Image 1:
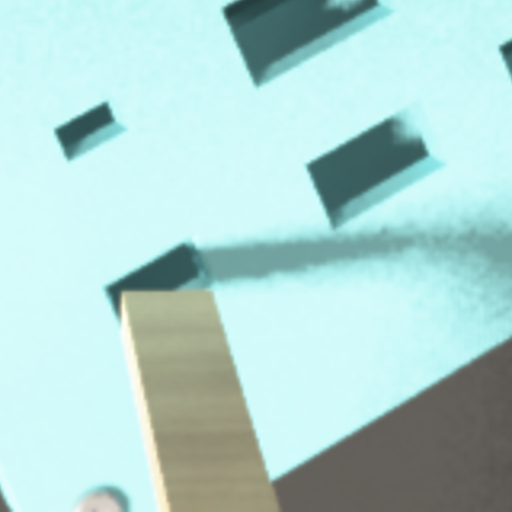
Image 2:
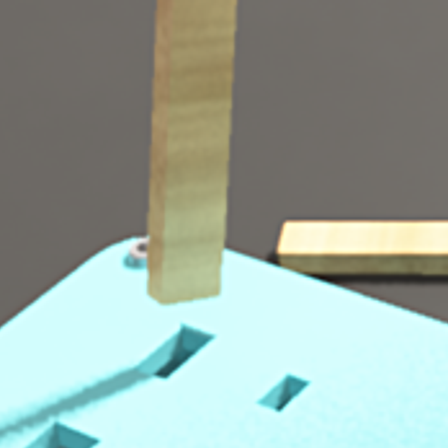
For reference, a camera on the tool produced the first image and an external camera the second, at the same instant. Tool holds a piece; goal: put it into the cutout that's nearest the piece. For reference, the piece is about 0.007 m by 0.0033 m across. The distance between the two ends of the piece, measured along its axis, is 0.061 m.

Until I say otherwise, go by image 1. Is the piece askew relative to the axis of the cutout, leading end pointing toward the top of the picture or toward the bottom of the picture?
up
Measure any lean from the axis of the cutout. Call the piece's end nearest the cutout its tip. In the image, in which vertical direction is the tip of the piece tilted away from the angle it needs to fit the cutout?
Up
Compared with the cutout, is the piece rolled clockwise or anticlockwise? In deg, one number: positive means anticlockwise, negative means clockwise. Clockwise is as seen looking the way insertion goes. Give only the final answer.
-22.5
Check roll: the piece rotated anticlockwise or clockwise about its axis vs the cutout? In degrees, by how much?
clockwise, 22.5 degrees
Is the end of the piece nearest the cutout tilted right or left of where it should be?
right
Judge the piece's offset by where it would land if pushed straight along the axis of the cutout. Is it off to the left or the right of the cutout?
left
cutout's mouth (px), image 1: (161, 287)
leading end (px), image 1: (166, 309)
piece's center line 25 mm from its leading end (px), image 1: (212, 486)
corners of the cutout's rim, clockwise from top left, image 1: (107, 288), (193, 239), (214, 286), (128, 335)
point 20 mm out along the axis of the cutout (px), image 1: (262, 374)
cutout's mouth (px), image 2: (172, 351)
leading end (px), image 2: (183, 298)
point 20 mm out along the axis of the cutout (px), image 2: (149, 185)
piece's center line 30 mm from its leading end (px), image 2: (196, 9)
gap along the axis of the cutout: 6.0 mm
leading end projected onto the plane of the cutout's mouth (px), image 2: (190, 346)
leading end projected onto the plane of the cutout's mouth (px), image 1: (139, 285)
